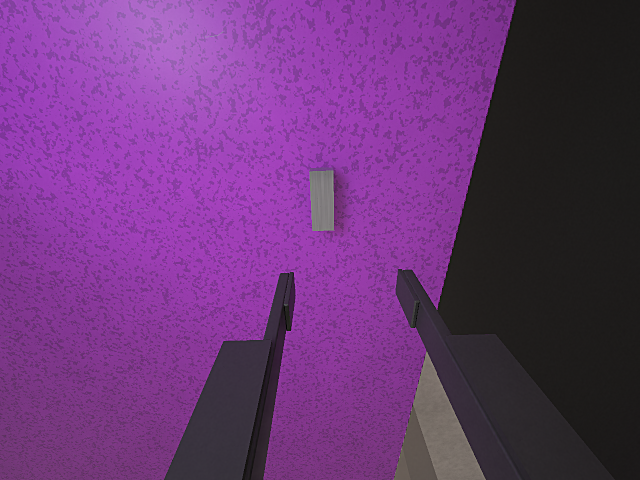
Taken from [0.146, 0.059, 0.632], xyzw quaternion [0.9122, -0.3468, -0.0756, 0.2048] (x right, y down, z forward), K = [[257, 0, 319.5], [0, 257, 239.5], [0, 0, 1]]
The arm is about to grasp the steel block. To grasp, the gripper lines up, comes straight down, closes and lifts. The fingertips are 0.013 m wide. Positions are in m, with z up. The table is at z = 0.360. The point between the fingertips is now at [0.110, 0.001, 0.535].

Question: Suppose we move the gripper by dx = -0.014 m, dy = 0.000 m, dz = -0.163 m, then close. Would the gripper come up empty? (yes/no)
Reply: no
